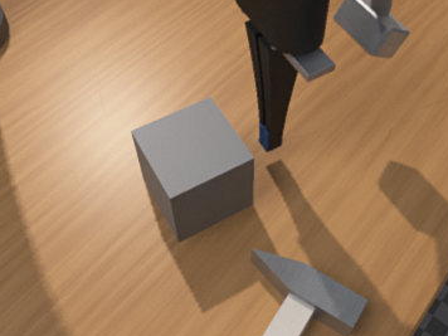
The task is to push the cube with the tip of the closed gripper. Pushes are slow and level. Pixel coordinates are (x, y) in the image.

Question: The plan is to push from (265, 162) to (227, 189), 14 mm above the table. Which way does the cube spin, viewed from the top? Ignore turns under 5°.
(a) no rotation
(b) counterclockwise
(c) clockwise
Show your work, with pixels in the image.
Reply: In the image, it goes mostly left.
The center of mass is at (194, 169). Projected to the push's height, it's at (196, 181).
The push's line passes below the center of mass.
Pushing left, below the center of mass, turns it clockwise.
Answer: c
